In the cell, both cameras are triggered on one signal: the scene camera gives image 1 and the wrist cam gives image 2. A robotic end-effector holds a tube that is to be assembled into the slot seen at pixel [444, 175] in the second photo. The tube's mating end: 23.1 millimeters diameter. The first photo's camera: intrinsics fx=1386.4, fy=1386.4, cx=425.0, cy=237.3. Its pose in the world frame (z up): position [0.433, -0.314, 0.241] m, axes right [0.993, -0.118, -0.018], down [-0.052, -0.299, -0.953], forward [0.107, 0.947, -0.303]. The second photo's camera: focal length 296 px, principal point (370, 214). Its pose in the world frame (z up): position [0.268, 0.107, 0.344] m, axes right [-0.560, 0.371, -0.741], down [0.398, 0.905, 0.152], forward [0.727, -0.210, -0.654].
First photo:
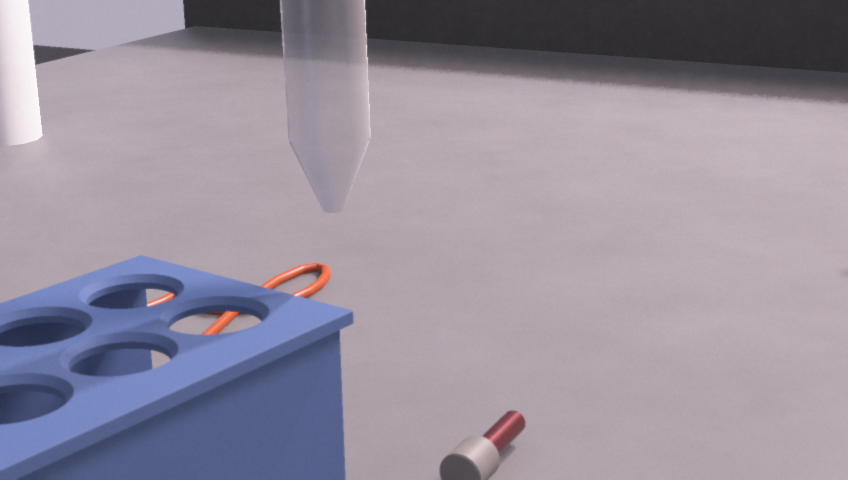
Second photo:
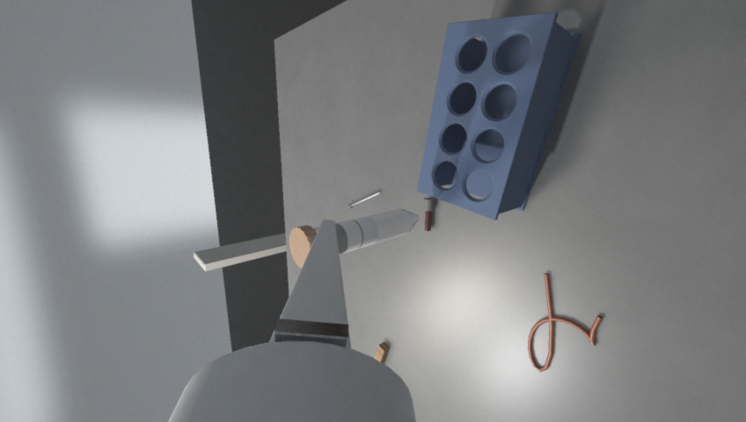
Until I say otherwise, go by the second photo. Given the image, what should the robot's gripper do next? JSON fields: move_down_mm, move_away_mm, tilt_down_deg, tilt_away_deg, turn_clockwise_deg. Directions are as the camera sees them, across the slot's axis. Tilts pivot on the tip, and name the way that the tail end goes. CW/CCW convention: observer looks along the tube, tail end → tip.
{"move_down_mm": -34.7, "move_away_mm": -24.7, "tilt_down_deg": 0, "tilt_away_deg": 1, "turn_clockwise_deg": 0}
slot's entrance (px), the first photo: (214, 314)
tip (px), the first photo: (333, 210)
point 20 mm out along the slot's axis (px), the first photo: (210, 244)
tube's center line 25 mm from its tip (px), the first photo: (328, 124)
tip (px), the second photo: (417, 217)
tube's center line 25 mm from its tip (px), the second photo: (399, 222)
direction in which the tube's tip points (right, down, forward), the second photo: [0.73, -0.16, 0.66]
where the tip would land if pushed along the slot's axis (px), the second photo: (430, 214)
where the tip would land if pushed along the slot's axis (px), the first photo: (335, 276)
